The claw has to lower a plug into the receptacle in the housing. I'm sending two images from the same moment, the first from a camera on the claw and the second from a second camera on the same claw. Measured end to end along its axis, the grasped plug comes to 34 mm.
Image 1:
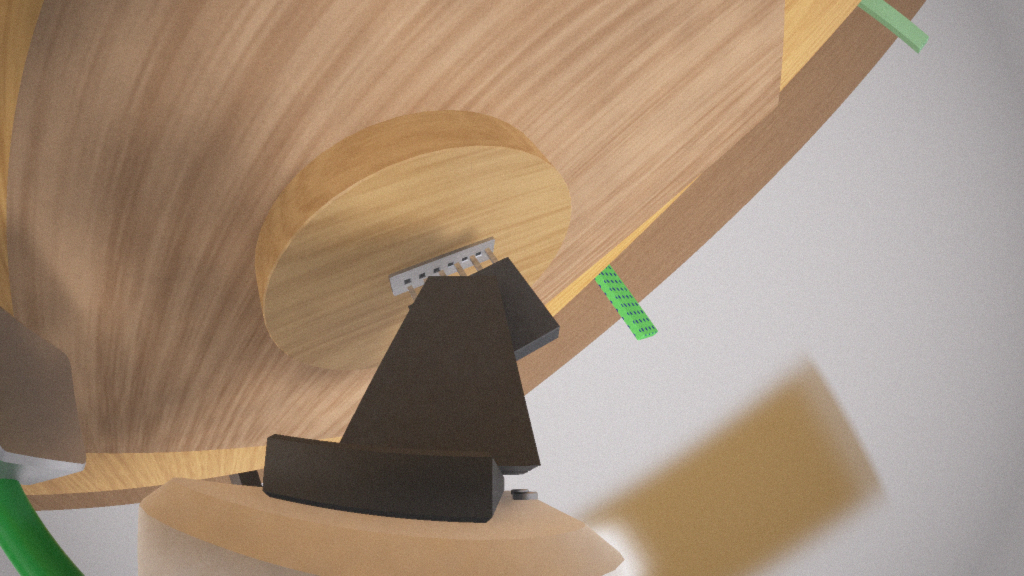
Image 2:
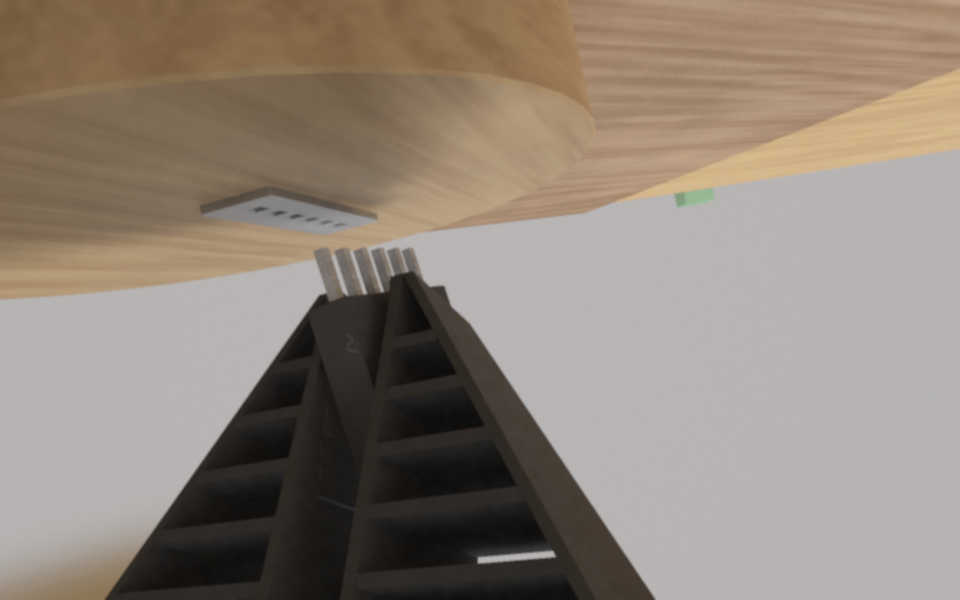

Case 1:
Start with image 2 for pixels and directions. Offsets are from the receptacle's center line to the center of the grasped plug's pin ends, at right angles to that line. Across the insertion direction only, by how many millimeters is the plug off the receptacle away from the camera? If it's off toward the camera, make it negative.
-5.8 mm

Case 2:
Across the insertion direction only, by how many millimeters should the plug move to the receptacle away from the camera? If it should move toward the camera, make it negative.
+5.8 mm

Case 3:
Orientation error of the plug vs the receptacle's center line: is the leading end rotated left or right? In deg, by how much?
left, 6°

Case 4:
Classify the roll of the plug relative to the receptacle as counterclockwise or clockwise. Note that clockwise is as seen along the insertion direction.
counterclockwise

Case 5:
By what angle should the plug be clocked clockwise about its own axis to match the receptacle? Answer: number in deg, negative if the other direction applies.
7

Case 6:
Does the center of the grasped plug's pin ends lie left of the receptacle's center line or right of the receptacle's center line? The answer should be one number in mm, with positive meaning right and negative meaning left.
8.9
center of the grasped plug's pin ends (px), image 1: (448, 268)
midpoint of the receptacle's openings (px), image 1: (444, 267)
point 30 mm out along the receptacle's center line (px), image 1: (486, 344)
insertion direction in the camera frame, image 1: [-0.48, -0.77, 0.42]
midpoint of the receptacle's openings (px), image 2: (302, 218)
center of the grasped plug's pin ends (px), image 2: (368, 249)
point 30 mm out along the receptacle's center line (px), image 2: (340, 406)
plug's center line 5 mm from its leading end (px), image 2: (378, 280)
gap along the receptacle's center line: 7.5 mm
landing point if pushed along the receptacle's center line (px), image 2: (358, 200)
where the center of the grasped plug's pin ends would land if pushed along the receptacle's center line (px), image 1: (438, 249)

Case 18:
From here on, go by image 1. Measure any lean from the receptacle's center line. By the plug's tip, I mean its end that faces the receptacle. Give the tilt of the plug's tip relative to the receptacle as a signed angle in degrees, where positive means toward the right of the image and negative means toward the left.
-2°

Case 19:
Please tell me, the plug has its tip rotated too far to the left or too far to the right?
Too far to the left.
